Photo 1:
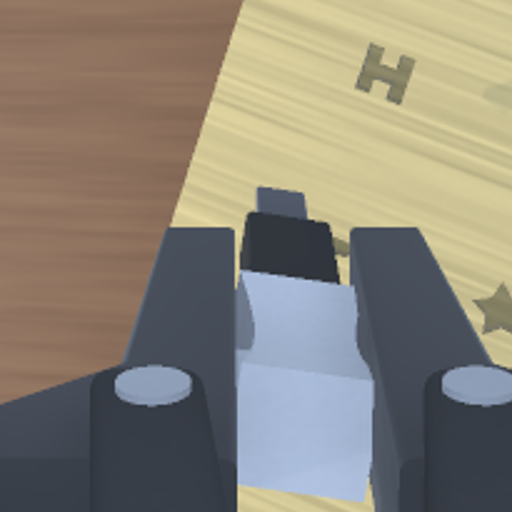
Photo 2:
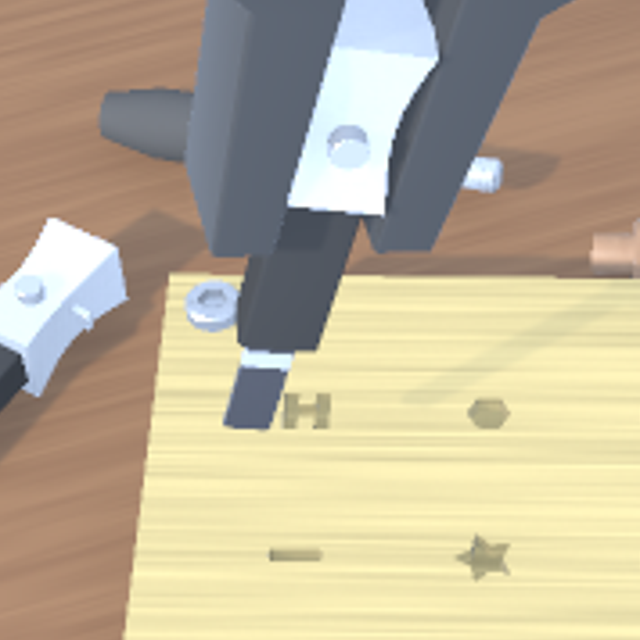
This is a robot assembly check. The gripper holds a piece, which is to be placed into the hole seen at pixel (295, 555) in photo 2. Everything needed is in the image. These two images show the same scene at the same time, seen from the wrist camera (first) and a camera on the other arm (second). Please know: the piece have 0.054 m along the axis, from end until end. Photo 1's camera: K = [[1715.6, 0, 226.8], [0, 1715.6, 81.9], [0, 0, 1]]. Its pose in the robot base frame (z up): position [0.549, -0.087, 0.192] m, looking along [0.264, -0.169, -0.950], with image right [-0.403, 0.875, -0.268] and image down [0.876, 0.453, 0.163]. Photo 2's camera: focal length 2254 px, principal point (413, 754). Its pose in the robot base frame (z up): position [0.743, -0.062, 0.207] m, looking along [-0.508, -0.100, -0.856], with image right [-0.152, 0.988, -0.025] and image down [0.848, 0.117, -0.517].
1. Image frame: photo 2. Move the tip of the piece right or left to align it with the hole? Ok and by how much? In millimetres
3 mm right
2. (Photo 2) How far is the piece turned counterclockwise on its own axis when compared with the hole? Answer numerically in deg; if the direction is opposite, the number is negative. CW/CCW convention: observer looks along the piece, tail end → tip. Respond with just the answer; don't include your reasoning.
8.9
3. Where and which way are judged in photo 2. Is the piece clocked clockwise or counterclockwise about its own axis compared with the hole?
Counterclockwise
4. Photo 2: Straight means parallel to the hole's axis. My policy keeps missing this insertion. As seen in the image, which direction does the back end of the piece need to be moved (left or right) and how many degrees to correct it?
Left, 15.9 degrees
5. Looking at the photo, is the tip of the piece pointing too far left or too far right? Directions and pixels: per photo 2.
It's pointing too far left.
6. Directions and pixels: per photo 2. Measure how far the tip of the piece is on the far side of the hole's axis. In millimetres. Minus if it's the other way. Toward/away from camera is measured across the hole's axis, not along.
8
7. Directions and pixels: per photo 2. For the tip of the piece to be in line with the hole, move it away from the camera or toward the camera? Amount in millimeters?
8 mm toward
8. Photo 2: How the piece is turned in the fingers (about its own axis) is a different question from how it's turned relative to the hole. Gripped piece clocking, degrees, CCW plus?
-8.7°
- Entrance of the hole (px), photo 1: (326, 242)
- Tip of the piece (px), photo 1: (280, 194)
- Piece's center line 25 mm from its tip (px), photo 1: (288, 283)
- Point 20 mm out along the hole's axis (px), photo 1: (282, 294)
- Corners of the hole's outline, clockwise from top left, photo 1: (305, 225), (353, 244), (348, 259), (300, 239)
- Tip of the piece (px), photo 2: (246, 425)
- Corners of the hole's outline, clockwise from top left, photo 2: (269, 547), (321, 548), (320, 562), (268, 561)
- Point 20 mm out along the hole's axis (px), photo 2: (280, 433)
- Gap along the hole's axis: 13 mm
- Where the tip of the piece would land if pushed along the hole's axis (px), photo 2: (257, 501)
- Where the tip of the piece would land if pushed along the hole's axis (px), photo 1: (308, 167)
